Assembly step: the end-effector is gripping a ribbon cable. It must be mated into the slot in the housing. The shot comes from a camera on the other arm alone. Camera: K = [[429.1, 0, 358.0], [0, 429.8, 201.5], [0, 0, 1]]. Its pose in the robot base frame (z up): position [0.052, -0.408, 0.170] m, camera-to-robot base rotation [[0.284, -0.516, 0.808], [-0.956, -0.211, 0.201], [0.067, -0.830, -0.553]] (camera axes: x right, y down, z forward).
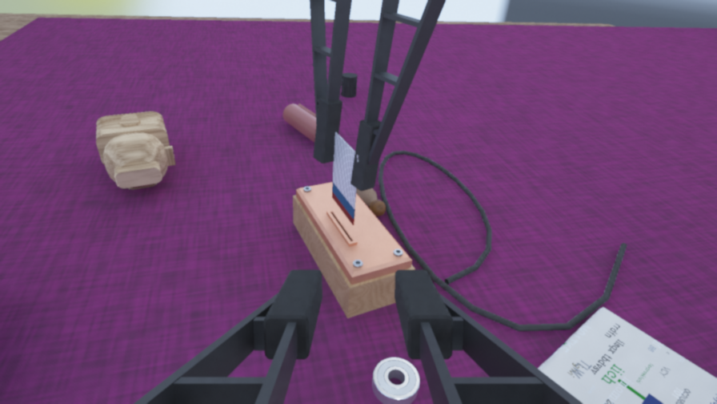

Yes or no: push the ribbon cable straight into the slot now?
Yes. It's lined up and straight, so push it straight in.
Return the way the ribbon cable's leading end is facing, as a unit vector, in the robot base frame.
[0.00, 0.00, -1.00]
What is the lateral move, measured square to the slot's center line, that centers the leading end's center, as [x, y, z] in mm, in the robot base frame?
[-0.1, 0.1, 0.0]
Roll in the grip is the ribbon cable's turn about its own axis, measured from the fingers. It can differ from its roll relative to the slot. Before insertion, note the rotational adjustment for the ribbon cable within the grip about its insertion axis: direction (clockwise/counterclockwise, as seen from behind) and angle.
Counterclockwise, 14°
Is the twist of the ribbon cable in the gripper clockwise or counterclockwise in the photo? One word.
clockwise
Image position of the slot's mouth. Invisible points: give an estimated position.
[341, 225]
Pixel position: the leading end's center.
[342, 210]
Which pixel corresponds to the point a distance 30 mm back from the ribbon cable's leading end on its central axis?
[345, 160]
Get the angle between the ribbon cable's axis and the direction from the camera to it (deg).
55°
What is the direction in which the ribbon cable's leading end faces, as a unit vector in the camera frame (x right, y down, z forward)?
[-0.07, 0.83, 0.55]
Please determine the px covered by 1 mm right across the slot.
1.8
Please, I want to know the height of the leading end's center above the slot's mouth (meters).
0.010 m
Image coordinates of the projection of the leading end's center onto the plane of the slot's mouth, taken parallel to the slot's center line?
[341, 225]
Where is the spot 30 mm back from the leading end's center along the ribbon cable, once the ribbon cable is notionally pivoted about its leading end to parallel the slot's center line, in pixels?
[345, 160]
